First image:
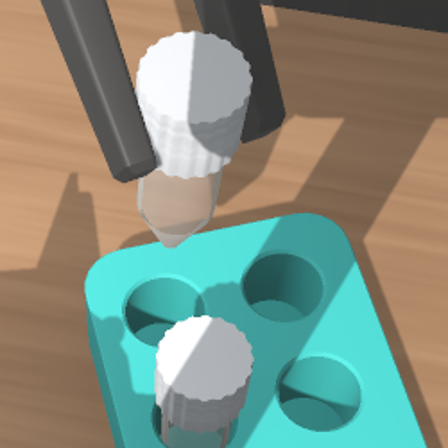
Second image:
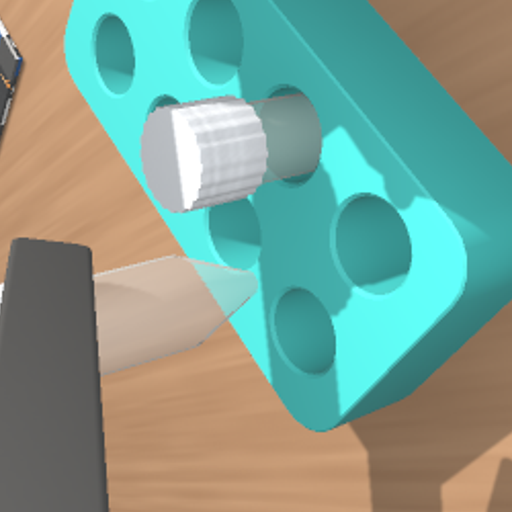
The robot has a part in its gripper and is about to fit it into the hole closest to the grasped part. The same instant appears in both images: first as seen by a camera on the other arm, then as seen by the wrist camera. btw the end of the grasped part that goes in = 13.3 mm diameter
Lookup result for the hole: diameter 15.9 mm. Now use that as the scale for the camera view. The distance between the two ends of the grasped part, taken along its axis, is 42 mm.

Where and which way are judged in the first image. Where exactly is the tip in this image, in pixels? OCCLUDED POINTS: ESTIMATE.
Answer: (170, 240)

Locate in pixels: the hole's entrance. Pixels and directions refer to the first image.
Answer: (165, 310)

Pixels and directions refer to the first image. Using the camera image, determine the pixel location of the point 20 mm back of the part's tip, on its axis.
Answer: (180, 172)

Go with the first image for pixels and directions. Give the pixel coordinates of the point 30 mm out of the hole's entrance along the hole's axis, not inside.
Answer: (170, 220)

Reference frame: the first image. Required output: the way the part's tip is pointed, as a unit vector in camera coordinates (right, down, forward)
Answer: [-0.02, 0.36, 0.93]

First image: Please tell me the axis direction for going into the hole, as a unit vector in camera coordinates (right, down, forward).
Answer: [0.03, 0.39, 0.92]

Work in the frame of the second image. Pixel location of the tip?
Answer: (251, 282)

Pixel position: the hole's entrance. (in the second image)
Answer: (368, 246)

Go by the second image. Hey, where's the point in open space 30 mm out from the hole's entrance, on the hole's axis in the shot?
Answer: (218, 292)

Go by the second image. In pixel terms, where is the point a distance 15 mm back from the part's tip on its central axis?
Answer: (163, 307)

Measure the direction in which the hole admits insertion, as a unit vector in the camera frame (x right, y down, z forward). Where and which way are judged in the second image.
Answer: [0.84, -0.27, 0.47]

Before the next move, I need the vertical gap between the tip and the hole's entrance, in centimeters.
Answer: 2.39 cm

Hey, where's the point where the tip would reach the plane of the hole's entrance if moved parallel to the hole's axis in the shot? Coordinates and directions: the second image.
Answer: (368, 247)

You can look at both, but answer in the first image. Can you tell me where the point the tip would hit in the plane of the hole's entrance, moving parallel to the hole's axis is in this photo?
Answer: (165, 309)

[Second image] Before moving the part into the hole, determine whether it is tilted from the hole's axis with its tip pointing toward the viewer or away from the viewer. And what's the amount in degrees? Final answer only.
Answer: Toward, 3°

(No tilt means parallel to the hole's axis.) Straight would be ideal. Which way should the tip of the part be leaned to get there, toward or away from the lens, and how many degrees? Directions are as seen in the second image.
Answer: Away from the lens, 3°
